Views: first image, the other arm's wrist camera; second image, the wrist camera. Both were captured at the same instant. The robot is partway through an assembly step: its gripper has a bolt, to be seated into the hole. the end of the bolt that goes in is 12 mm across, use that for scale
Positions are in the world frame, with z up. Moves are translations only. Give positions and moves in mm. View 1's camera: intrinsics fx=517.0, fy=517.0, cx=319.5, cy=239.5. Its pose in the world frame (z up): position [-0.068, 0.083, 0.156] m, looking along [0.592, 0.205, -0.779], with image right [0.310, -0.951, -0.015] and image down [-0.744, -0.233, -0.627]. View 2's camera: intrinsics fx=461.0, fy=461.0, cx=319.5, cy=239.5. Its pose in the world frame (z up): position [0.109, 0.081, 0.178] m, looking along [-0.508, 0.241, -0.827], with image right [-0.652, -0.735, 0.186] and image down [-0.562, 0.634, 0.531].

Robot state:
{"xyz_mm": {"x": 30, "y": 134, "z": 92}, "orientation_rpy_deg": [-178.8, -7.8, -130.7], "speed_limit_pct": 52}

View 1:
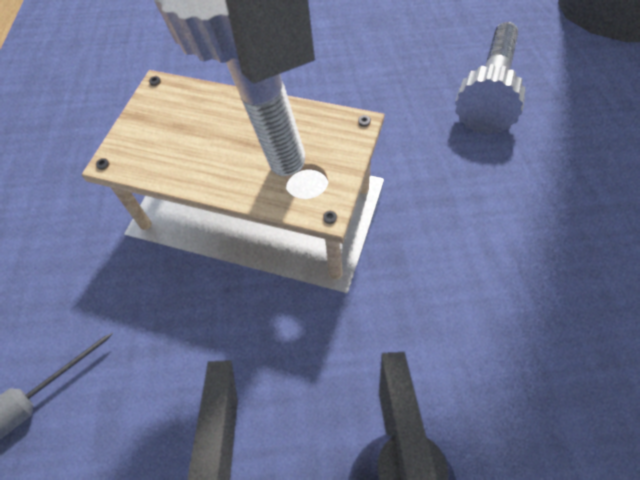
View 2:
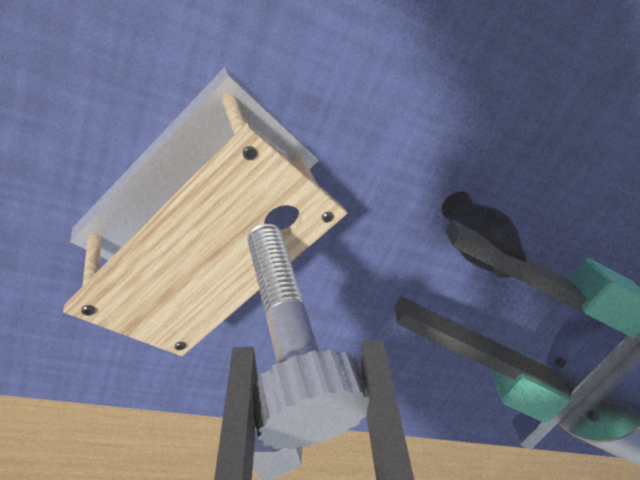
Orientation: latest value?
[-178.8, -7.8, -130.7]
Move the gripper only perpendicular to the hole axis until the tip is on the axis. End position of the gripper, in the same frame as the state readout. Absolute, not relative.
{"x": 27, "y": 127, "z": 91}
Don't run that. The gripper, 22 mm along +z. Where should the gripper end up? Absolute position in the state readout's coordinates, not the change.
{"x": 30, "y": 134, "z": 114}
